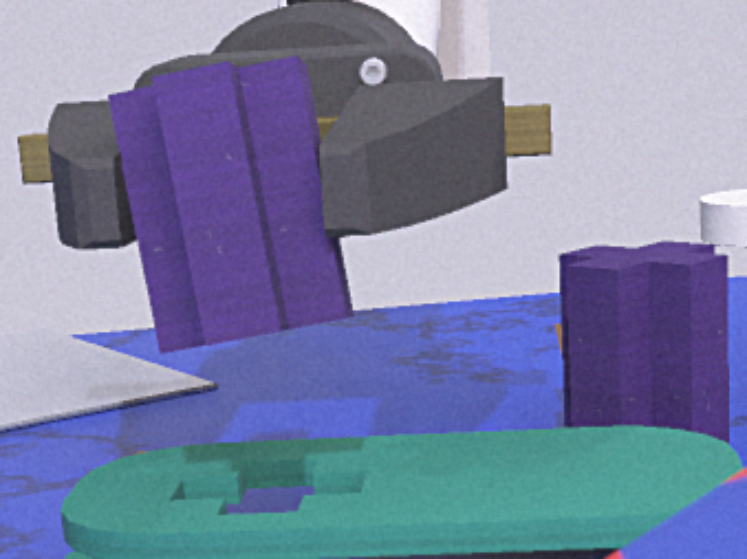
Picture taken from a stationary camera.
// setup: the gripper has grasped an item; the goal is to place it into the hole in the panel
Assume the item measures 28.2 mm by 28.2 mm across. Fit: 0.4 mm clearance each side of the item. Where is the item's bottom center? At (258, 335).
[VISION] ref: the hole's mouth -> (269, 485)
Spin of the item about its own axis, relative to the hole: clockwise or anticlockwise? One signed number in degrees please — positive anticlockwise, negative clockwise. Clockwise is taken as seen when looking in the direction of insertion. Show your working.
Across its bottom, its midline runs from (167, 352) to (350, 317)
Matched to the hole, that would run from (167, 352) to (350, 317)
So it's rolled about 0°
So: 0
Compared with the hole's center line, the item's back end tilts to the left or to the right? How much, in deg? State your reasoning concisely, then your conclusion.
Bottom at (258, 335)
30 mm back along its center line: (219, 135)
If it were straight, that would be at (242, 132)
The difference has a component of 23.0 px to the left
At about 6.84 px/mm, that's 23.0 / 6.84 = 3.4 mm
Its back end leans asin(3.4 / 30) = 7° that way, so its bottom points to the right
So: 7° left
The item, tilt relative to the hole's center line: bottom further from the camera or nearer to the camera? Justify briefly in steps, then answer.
If it were straight, the item would be seen about 79° from end-on
It's seen about 90° from end-on
Its back end leans 90 - 79 = 11° further from the camera, so its bottom points nearer to the camera
So: nearer
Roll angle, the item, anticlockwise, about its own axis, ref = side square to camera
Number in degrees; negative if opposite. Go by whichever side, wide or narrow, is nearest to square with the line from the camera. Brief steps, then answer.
Across its bottom, its midline runs from (167, 352) to (350, 317)
Square to the camera, that would run from (165, 352) to (351, 317)
So it's rolled about 9° clockwise
So: -9
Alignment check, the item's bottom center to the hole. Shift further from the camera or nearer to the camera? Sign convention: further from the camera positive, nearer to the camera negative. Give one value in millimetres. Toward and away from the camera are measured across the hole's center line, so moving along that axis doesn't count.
0.0
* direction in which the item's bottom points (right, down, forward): [0.19, 0.98, 0.11]
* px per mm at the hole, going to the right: 6.5
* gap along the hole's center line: 23.5 mm
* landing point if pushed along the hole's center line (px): (270, 485)
